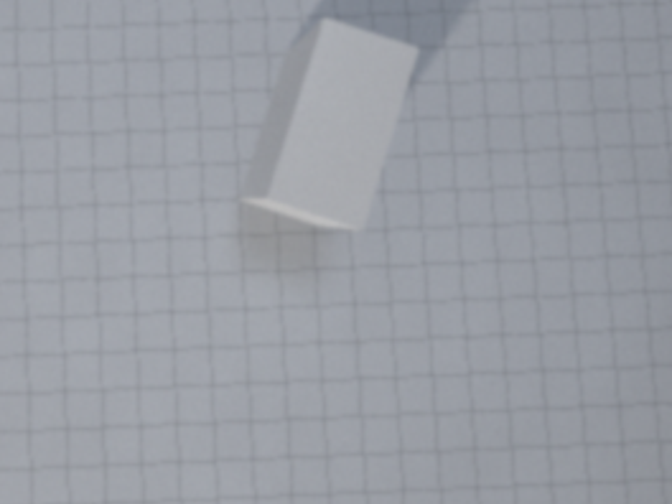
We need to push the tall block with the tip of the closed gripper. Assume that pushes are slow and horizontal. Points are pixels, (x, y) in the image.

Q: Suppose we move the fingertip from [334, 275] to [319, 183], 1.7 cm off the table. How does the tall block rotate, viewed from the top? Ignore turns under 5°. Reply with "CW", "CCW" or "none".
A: none

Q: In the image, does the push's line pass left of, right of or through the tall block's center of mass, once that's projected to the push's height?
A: Through it

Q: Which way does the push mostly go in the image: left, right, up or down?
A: up
